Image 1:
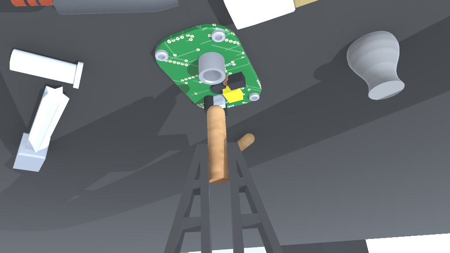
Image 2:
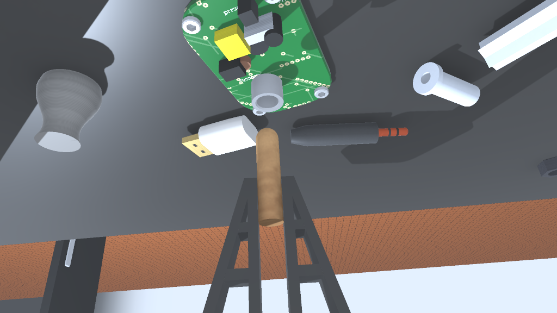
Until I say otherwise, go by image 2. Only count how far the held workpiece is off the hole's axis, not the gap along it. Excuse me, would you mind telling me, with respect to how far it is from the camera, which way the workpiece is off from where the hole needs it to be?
Too near the camera
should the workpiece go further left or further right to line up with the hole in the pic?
further right
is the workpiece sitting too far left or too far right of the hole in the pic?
too far left
